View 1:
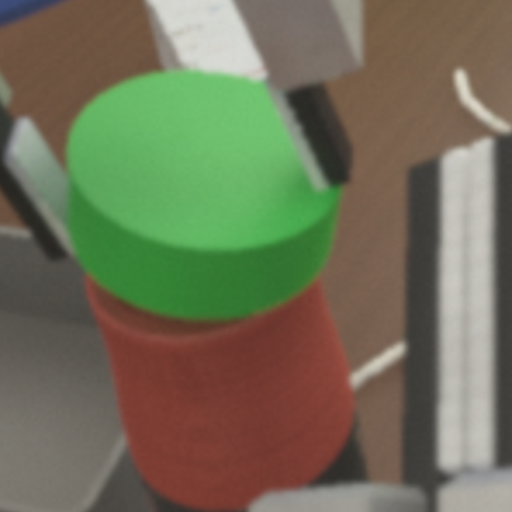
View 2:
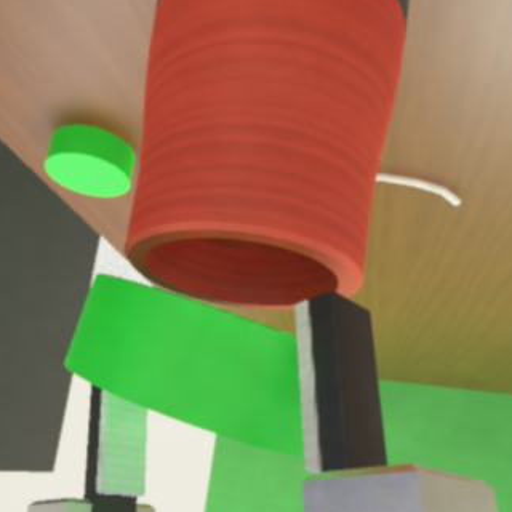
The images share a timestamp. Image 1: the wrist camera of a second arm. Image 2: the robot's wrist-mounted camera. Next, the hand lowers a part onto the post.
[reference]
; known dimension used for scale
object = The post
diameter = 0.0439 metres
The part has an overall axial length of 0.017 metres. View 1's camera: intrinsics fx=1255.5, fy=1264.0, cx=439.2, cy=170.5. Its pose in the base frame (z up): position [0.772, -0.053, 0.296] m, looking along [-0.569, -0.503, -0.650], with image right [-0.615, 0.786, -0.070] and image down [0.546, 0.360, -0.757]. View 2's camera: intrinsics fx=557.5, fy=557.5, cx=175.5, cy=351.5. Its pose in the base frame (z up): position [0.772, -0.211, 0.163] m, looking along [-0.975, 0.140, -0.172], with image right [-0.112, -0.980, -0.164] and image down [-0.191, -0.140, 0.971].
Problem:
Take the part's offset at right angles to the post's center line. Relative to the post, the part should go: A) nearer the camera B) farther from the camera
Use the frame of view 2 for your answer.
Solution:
A
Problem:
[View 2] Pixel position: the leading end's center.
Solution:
[221, 318]
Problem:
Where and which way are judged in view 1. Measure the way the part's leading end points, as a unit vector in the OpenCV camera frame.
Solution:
[-0.19, 0.75, 0.63]
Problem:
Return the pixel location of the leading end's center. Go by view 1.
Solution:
[202, 222]
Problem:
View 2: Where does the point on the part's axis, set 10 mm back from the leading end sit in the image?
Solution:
[203, 369]
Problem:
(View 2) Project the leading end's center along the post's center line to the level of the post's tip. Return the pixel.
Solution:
[228, 277]
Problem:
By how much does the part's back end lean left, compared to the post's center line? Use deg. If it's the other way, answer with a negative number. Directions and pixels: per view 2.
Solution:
11
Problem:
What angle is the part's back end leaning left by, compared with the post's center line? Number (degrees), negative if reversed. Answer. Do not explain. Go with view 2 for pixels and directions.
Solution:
11
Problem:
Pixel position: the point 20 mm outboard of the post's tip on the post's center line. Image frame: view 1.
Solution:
[177, 174]
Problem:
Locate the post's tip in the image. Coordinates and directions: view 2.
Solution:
[239, 276]
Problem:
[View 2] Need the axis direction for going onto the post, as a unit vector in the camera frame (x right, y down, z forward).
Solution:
[0.16, -0.97, 0.17]
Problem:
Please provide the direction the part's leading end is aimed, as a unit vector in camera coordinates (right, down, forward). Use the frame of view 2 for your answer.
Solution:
[0.33, -0.94, -0.03]
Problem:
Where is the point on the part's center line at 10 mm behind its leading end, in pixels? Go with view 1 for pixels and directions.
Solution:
[206, 183]
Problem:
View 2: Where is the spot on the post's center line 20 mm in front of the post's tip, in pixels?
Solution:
[223, 381]
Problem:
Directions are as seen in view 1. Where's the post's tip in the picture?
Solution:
[198, 253]
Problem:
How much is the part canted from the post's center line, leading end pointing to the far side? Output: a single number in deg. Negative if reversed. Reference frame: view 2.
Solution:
-11
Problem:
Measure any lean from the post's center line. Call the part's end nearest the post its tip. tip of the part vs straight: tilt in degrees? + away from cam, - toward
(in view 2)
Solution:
-11°
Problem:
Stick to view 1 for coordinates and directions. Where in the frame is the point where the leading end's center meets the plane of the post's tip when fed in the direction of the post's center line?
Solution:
[210, 253]
